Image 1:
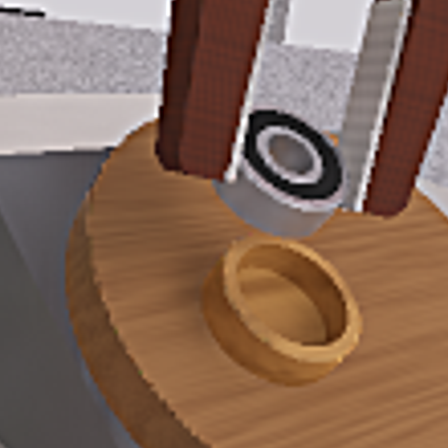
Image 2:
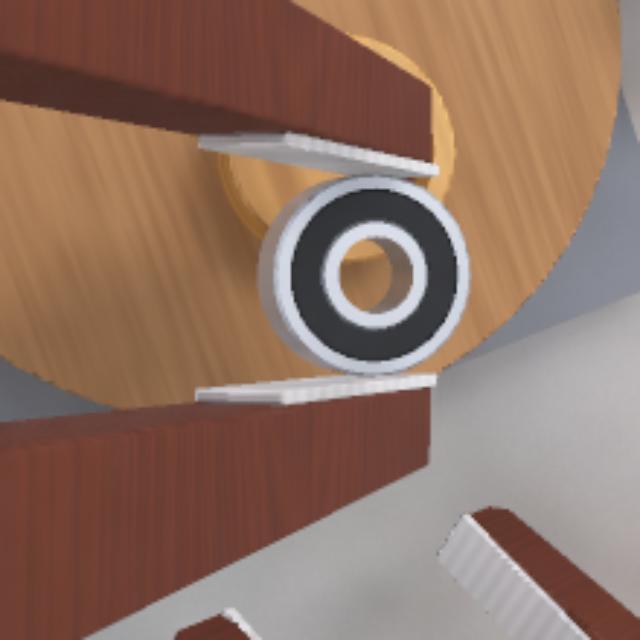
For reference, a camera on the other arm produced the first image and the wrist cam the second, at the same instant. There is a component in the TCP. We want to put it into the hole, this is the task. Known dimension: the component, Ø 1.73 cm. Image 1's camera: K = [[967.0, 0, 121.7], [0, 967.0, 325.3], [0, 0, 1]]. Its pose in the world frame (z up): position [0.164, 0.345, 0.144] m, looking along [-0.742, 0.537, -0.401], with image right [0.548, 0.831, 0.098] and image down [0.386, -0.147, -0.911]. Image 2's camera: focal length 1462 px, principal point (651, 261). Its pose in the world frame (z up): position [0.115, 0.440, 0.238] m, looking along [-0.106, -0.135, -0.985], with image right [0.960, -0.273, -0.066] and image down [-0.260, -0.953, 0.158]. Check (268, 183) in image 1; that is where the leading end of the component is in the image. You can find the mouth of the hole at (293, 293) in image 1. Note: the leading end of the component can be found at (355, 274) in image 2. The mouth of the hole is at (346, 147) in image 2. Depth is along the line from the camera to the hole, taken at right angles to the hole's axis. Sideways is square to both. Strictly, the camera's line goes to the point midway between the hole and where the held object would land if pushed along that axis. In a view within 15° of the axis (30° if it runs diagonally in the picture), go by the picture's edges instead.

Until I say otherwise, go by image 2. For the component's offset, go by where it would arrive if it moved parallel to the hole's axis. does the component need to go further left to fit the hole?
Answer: no

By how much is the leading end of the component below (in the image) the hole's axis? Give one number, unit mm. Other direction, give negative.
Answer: 12.8

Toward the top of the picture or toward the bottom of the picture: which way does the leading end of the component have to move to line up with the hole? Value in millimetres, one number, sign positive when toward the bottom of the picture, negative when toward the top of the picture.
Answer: -12.8

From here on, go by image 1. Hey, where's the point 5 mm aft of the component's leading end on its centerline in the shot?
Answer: (287, 157)

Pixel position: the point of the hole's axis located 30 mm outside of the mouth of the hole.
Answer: (423, 146)

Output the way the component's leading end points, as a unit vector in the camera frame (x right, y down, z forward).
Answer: [-0.38, 0.54, 0.75]

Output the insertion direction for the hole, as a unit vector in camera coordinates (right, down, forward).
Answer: [-0.39, 0.57, 0.73]

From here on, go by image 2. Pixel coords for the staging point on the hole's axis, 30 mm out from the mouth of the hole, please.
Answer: (445, 114)

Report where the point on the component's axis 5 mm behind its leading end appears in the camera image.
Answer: (374, 275)

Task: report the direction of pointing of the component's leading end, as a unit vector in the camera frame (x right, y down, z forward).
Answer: [-0.48, 0.00, 0.87]

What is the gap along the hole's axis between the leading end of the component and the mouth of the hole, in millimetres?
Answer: 16.1 mm

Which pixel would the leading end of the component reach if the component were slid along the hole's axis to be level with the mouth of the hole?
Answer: (311, 276)

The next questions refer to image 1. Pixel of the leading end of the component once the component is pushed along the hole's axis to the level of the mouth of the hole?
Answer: (210, 261)
